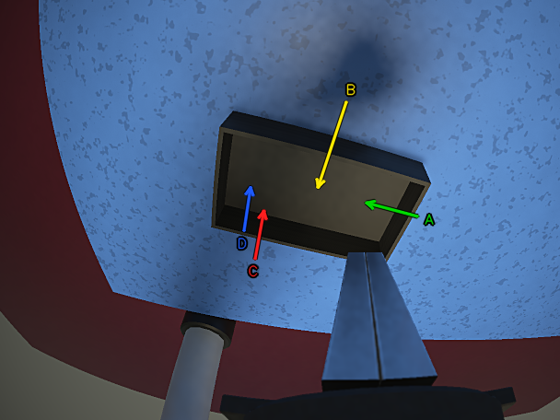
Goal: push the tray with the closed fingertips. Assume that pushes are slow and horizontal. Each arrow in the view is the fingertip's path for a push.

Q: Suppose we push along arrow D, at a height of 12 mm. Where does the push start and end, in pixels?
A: From (244, 230) to (250, 187)

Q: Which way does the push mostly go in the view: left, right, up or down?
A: up

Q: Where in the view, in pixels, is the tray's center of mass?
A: (314, 190)

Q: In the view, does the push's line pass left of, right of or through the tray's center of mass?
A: Left of it

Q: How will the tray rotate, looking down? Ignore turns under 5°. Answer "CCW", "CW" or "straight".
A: CW
